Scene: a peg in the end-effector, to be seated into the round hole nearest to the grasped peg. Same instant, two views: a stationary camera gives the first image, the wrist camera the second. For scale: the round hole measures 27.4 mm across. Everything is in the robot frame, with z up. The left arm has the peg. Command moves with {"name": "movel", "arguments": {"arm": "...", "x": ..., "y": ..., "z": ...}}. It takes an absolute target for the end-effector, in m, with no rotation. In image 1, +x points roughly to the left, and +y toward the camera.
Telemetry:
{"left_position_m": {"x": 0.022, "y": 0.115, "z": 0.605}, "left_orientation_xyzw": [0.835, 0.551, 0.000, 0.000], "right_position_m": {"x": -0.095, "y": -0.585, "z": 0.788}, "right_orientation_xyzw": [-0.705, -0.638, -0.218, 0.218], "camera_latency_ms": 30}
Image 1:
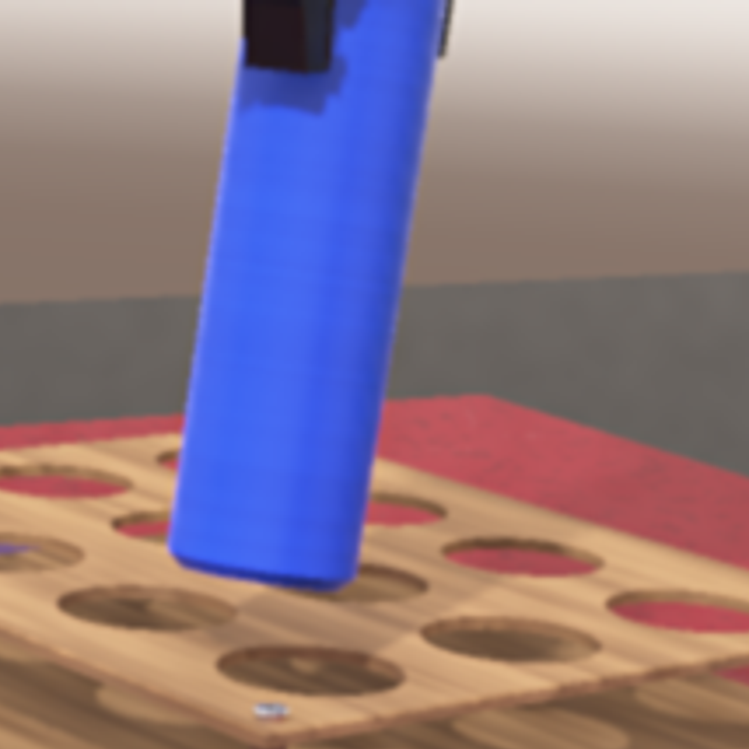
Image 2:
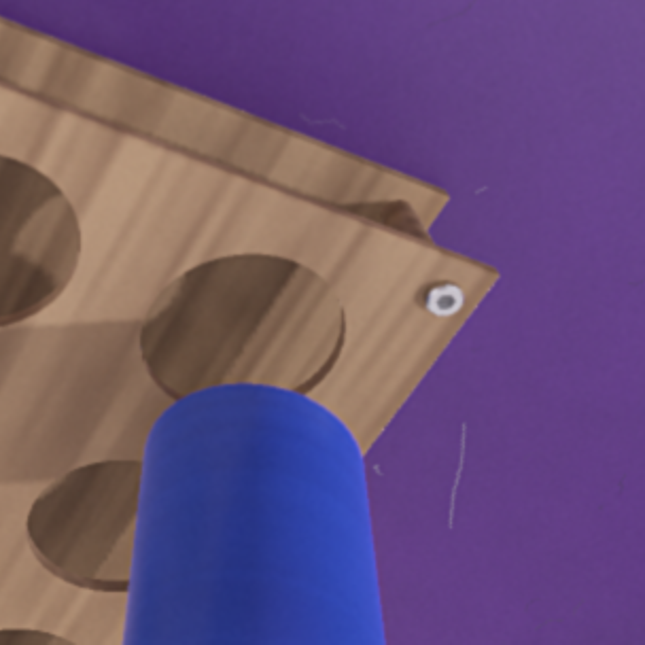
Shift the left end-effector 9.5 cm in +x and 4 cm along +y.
{"name": "movel", "arguments": {"arm": "left", "x": 0.117, "y": 0.155, "z": 0.605}}
